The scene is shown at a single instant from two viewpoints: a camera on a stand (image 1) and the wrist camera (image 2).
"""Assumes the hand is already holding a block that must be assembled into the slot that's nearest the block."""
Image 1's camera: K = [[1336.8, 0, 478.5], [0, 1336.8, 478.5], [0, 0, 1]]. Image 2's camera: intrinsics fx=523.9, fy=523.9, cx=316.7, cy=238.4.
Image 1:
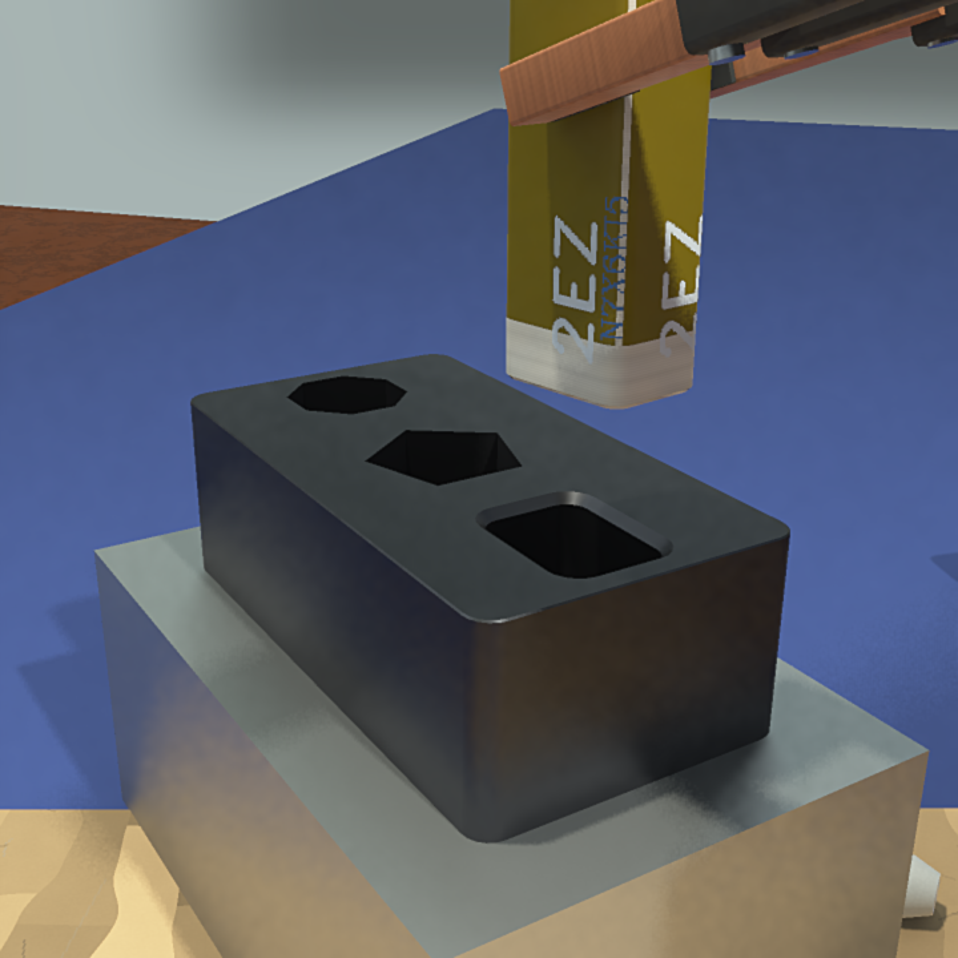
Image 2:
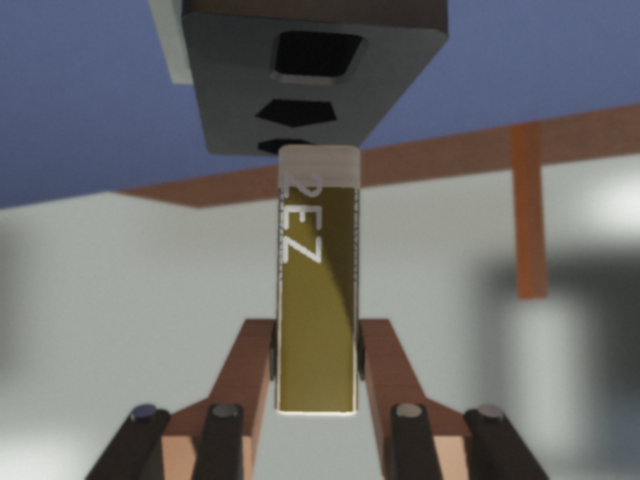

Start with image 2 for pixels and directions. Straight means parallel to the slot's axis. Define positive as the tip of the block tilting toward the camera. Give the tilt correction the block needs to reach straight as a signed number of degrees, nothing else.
-2
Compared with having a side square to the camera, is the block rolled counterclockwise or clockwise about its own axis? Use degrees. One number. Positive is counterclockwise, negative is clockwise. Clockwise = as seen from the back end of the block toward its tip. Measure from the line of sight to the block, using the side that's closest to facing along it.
0
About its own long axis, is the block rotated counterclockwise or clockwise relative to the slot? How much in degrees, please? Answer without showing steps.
9° counterclockwise
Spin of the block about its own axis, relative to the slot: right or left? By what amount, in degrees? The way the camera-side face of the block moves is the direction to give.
9° left
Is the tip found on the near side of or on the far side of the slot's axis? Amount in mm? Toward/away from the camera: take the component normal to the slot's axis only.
6 mm to the near side
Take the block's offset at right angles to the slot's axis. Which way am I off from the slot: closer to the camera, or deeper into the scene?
Closer to the camera.
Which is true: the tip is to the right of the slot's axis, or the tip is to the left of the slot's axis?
Right
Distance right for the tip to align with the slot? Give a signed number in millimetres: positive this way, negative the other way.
-1
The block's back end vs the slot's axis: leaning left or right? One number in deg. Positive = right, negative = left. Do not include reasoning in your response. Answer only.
-1
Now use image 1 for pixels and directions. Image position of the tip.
[597, 382]
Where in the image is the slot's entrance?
[572, 531]
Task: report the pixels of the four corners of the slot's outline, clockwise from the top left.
[476, 515], [573, 491], [673, 548], [570, 578]
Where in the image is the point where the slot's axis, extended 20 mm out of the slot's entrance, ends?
[575, 434]
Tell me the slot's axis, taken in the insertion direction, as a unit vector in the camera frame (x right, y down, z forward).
[-0.01, 0.92, 0.38]
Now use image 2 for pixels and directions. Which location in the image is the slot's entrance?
[315, 61]
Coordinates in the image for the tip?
[319, 157]
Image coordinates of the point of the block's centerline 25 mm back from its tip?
[318, 243]
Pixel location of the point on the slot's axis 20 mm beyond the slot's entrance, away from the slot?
[316, 124]
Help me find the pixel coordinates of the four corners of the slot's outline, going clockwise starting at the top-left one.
[281, 32], [366, 38], [343, 83], [273, 79]
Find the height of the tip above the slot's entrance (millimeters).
32
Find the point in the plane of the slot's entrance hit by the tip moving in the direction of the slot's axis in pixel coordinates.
[318, 52]
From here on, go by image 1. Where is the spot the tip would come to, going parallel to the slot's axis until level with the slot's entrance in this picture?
[590, 543]
